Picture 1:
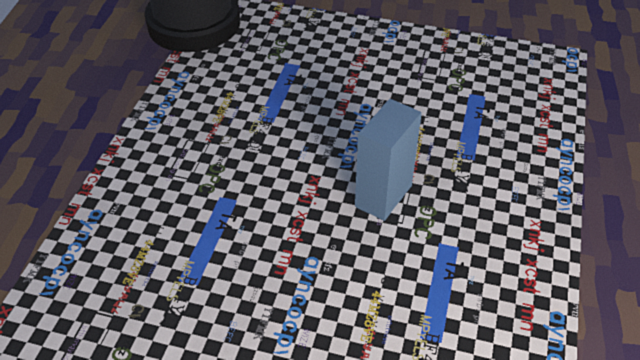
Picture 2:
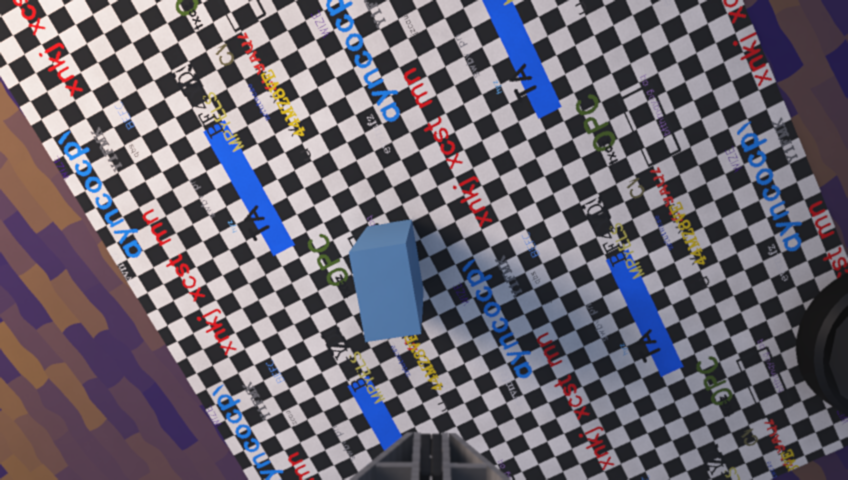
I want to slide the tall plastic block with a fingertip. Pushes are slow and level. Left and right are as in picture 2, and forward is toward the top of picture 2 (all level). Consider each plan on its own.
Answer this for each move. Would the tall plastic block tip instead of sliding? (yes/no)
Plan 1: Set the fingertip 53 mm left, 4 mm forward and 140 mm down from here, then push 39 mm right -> yes
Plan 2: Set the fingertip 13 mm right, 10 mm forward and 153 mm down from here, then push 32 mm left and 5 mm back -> yes
